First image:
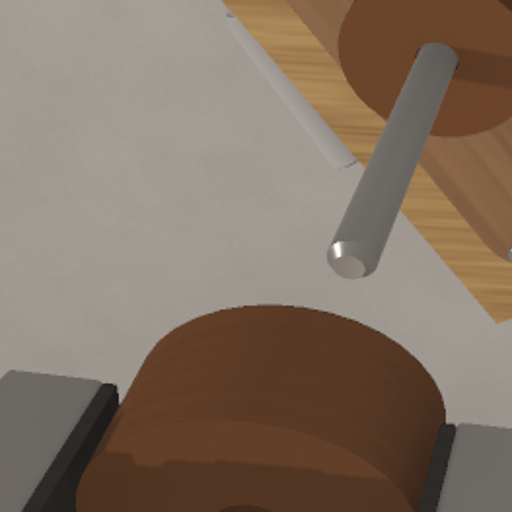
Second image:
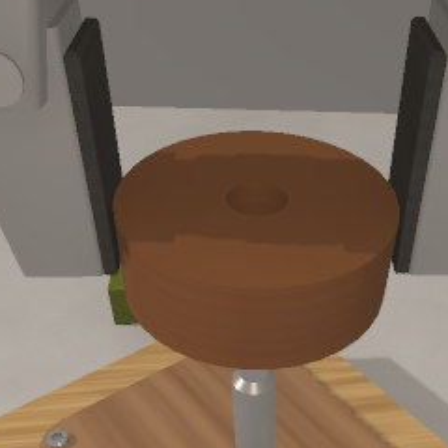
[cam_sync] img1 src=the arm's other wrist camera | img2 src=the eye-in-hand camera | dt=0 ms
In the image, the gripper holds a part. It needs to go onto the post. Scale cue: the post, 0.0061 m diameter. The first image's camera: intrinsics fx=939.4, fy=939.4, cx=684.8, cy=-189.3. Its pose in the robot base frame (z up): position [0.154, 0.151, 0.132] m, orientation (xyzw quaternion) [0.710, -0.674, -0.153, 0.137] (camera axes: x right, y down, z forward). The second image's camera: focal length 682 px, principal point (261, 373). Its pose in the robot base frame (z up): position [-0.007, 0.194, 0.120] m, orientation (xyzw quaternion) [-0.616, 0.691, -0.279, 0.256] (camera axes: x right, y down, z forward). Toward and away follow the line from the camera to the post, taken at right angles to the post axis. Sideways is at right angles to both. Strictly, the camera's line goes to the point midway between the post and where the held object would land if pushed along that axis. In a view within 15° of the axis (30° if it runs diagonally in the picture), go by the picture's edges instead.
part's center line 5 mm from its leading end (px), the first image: (276, 457)
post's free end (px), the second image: (253, 372)
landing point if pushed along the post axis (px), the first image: (352, 270)
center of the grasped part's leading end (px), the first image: (295, 406)
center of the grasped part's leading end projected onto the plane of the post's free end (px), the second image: (256, 374)
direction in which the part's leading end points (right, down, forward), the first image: [0.00, -0.42, 0.91]
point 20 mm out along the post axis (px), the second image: (250, 251)
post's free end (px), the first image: (348, 267)
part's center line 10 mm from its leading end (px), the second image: (256, 207)
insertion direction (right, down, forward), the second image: [0.01, 0.70, 0.71]
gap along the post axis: 1.62 cm
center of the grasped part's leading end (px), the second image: (254, 279)
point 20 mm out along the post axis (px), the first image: (275, 440)
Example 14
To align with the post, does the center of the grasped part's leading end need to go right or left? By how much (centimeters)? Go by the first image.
0.05 cm left
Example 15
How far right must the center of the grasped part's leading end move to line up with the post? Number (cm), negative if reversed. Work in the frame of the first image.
-0.05
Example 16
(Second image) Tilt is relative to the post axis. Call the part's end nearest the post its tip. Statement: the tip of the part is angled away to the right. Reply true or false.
false
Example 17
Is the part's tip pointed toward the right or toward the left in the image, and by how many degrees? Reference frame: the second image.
Toward the left, 2°
